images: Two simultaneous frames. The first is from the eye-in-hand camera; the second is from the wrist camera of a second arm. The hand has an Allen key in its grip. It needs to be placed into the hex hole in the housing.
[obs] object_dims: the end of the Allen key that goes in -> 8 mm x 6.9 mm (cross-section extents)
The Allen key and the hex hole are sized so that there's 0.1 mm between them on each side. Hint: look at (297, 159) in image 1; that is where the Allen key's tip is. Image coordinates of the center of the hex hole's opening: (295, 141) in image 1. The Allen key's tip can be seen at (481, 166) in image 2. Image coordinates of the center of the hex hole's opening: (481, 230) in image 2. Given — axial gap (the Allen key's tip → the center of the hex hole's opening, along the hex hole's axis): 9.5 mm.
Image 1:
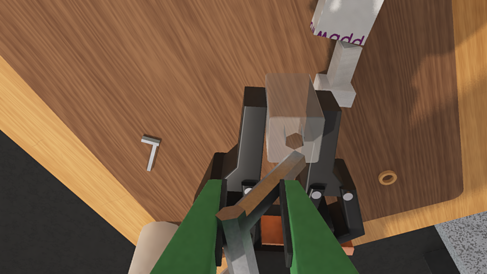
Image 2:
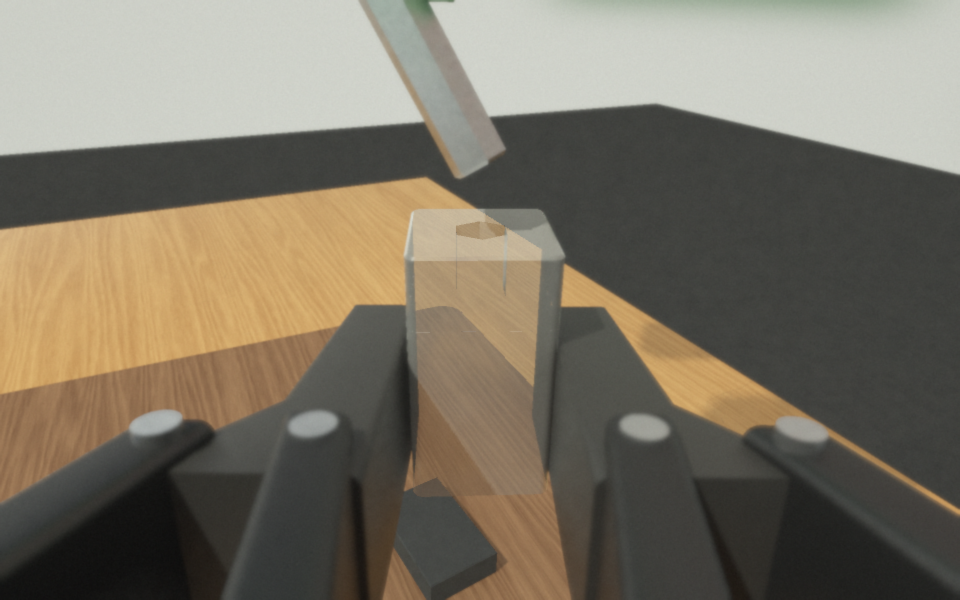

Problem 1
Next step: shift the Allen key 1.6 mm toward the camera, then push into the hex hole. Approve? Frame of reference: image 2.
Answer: Not yet. That move goes the wrong way. Swing the Allen key's back end 30° right and 11° toward the camera, pivoting on its tip. Turn it 16° clockwise, as seen from its back end. Move the Allen key 1.6 mm away from the camera. Then push it straight in.
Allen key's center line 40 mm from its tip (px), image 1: (243, 215)
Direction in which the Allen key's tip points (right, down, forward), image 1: [0.50, -0.33, 0.80]
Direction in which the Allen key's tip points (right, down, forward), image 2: [0.48, 0.85, 0.21]
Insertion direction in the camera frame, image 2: [-0.01, 0.91, 0.42]
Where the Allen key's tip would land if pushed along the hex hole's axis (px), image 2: (480, 233)
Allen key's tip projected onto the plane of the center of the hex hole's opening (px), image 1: (294, 144)
